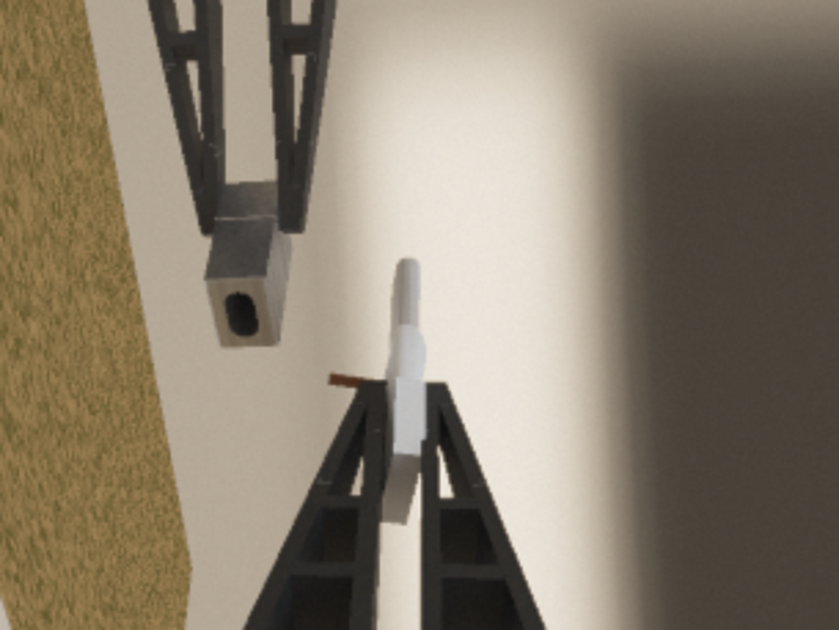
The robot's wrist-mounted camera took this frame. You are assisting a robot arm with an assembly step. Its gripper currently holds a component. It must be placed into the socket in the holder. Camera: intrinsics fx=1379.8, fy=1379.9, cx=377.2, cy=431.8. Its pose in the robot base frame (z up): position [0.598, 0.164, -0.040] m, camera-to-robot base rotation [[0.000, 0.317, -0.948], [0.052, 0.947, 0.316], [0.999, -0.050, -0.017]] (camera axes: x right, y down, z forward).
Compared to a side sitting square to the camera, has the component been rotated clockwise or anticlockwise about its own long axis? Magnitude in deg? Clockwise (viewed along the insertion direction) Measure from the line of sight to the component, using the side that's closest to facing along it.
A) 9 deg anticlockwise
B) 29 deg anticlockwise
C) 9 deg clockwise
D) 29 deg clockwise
C
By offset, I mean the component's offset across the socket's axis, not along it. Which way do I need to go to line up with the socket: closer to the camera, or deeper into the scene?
Deeper into the scene.
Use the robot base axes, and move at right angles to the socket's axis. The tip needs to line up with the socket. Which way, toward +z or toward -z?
-z
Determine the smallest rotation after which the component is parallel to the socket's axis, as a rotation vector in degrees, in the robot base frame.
[0, 1, 1]
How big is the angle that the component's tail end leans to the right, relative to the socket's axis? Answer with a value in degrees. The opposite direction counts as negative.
0
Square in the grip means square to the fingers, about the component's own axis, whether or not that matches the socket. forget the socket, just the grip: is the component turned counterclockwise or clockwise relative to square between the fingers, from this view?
clockwise
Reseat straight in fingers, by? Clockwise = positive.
-10°
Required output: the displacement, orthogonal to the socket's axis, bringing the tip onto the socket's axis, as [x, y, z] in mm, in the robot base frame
[-4.4, 5.6, -23.9]
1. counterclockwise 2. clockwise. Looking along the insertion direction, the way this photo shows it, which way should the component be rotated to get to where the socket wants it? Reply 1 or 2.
1
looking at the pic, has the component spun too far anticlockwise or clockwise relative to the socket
clockwise
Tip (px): (406, 276)
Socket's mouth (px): (241, 315)
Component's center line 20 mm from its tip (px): (403, 370)
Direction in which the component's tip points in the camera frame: [0.03, -0.68, 0.73]
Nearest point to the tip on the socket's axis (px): (241, 317)
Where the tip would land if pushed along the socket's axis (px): (406, 274)
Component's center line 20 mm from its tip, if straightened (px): (402, 372)
